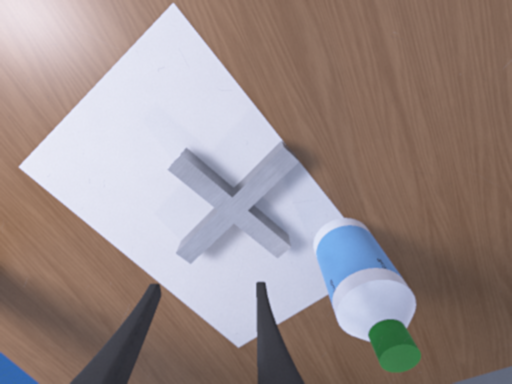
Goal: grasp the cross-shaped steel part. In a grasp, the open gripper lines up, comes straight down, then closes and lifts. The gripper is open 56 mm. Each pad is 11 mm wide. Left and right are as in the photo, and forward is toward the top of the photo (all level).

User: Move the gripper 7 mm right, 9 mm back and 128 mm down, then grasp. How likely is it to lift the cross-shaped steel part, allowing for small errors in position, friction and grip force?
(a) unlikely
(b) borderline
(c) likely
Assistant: c

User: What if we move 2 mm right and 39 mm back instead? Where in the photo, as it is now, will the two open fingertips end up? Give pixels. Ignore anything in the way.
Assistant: [172, 336] and [259, 334]

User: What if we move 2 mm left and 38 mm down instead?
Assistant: [173, 251] and [252, 250]

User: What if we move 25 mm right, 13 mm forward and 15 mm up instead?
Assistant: [197, 290] and [304, 288]

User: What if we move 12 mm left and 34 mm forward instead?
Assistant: [129, 241] and [233, 239]
